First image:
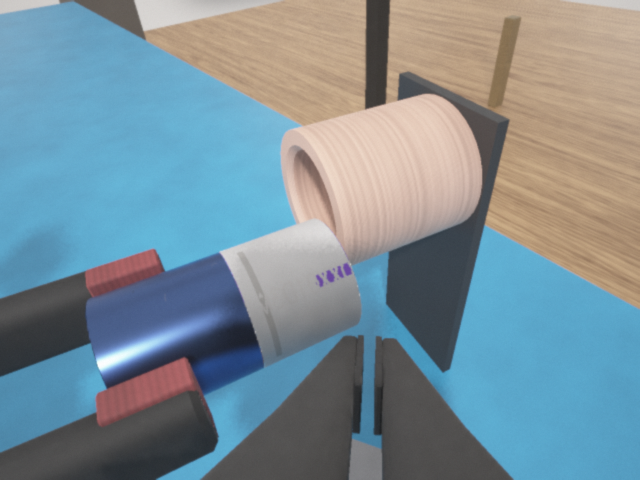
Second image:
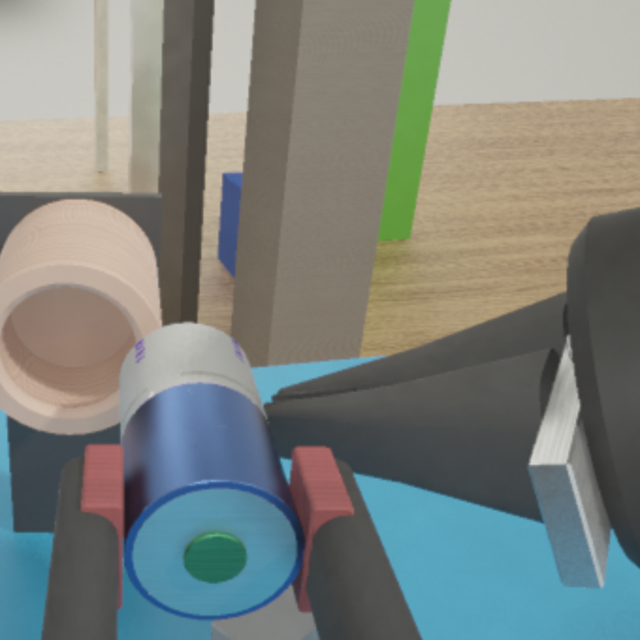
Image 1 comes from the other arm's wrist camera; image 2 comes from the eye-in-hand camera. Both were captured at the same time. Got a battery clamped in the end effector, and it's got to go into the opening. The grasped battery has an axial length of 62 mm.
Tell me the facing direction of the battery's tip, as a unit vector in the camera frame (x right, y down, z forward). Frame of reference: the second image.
[-0.01, -0.42, 0.91]
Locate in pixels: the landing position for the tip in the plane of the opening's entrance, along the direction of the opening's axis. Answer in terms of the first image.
(353, 264)
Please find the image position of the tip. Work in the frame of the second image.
(184, 381)
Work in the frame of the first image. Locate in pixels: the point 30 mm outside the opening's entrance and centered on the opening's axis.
(223, 231)
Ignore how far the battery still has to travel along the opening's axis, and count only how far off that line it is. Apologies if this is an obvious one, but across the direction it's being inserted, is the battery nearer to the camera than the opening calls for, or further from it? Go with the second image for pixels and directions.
further
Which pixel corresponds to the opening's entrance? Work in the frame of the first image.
(309, 203)
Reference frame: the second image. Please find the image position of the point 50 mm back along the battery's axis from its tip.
(207, 514)
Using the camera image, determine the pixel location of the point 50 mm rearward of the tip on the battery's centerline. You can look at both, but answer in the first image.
(158, 343)
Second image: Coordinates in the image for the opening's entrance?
(67, 353)
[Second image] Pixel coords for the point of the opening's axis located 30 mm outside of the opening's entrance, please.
(58, 419)
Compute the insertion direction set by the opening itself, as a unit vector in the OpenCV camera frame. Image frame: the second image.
[0.02, -0.42, 0.91]
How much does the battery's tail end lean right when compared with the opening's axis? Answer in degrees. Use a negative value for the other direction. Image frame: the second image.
1
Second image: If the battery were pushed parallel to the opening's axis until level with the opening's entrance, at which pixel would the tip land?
(183, 367)
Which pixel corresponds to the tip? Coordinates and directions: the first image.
(332, 272)
